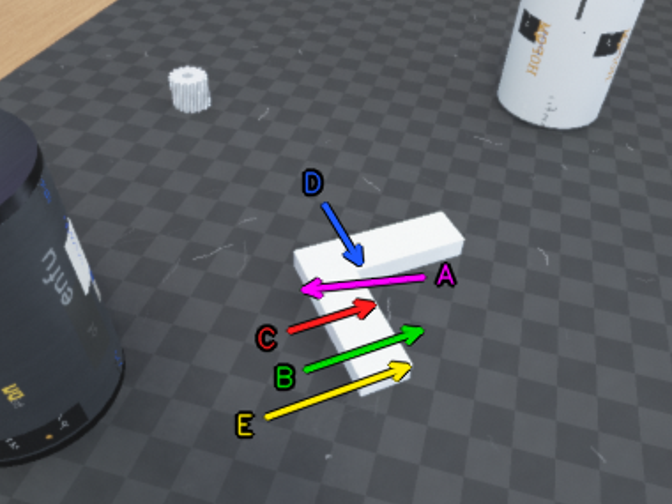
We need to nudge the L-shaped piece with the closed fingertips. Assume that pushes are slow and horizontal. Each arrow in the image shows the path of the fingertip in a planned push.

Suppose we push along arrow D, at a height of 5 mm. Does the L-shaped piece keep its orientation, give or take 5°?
Yes
